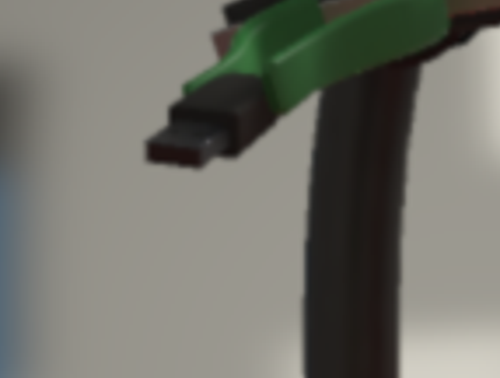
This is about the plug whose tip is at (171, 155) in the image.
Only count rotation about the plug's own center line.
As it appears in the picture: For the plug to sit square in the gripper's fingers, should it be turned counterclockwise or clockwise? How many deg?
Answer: 19° counterclockwise
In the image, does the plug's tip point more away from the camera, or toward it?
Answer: toward
